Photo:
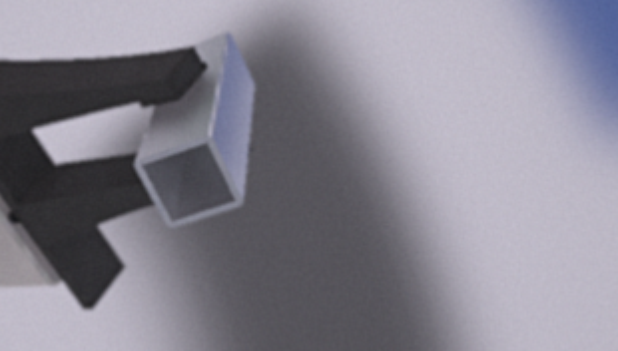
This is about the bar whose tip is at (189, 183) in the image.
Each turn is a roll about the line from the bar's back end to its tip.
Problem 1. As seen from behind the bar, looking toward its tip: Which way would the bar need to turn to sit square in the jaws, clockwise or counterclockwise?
clockwise

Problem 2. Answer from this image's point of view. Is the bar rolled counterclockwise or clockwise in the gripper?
clockwise

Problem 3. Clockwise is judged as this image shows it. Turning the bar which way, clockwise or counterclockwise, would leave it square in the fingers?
counterclockwise
